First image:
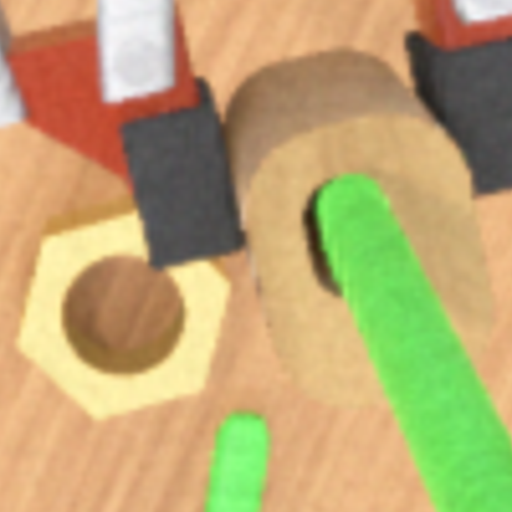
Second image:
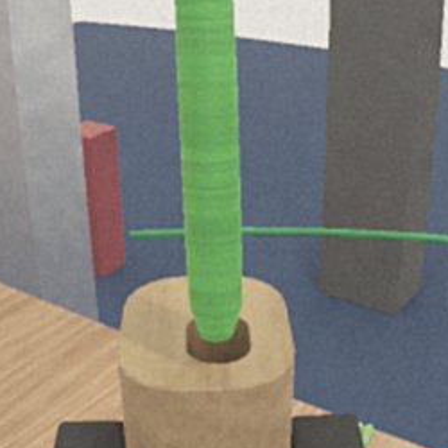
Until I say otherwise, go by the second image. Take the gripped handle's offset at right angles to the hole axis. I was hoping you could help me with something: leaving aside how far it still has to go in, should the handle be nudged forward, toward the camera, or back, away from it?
back
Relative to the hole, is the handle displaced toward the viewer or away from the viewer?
Toward the viewer
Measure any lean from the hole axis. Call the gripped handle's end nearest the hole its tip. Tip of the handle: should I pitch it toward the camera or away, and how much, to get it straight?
Away, 6°
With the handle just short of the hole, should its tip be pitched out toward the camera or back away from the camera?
Back away from the camera
